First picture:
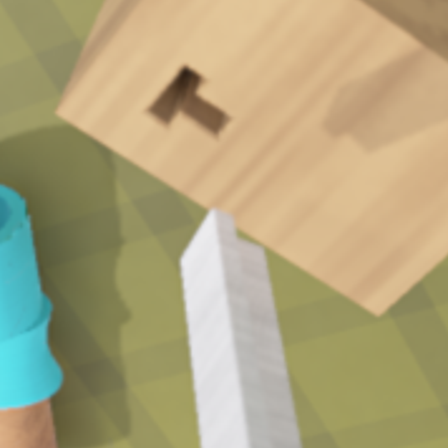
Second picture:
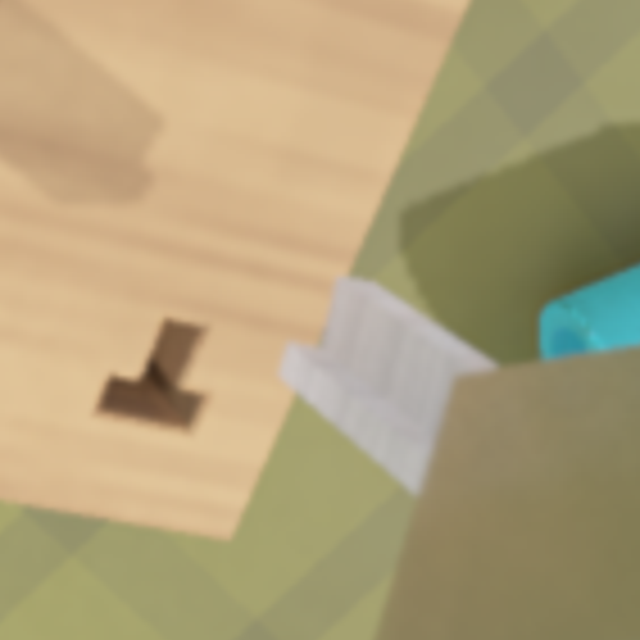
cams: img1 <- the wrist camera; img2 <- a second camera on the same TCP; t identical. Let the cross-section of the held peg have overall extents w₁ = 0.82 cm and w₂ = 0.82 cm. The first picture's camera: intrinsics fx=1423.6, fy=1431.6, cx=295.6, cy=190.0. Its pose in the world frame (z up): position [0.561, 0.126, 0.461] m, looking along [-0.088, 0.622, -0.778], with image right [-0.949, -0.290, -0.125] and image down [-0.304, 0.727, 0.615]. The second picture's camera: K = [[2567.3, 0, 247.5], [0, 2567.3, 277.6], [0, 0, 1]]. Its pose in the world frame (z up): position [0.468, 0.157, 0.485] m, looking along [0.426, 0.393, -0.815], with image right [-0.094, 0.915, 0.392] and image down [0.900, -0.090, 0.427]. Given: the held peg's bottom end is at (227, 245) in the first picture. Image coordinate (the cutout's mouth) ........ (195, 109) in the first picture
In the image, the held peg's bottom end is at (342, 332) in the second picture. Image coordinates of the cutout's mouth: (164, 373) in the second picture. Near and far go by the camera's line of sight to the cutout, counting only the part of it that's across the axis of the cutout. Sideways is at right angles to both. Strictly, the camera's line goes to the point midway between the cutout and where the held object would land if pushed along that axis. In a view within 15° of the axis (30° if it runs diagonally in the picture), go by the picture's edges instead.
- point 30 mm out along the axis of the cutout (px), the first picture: (143, 275)
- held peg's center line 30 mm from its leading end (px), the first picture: (255, 424)
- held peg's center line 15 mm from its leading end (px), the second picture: (411, 384)
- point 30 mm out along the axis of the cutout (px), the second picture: (325, 574)
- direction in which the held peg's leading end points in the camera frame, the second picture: [-0.28, -0.22, 0.93]
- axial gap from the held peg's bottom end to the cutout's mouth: 12 mm
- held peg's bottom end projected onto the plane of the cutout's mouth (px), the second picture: (279, 265)
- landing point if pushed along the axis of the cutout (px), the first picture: (242, 184)
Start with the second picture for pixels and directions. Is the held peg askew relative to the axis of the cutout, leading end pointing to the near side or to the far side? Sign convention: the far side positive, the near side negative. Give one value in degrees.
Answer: 14.9
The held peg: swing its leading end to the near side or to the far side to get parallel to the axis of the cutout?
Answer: near side
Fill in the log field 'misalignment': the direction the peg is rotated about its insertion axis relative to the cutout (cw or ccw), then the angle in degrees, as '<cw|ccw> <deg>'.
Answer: ccw 6.0
